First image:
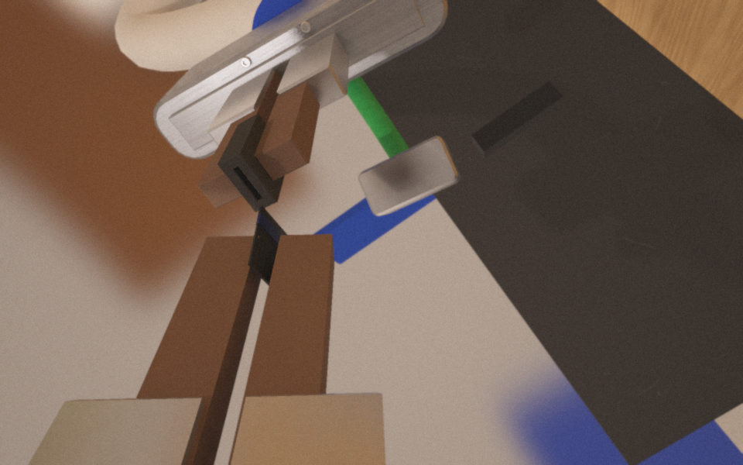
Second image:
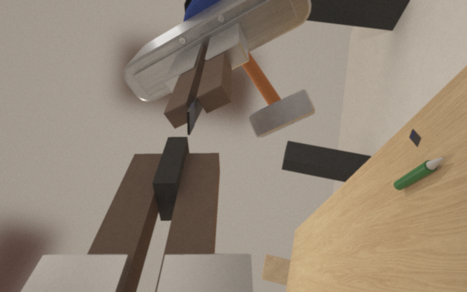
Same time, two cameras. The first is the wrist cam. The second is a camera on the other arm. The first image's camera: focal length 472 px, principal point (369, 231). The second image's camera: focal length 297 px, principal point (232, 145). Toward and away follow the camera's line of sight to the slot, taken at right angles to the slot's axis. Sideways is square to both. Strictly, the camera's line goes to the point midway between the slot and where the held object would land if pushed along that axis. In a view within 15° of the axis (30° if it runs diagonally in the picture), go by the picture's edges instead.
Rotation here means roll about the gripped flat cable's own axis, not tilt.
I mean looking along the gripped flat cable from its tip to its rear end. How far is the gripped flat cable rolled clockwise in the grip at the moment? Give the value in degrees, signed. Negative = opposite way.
31
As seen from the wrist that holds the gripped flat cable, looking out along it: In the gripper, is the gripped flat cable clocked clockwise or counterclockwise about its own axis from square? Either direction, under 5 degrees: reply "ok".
counterclockwise
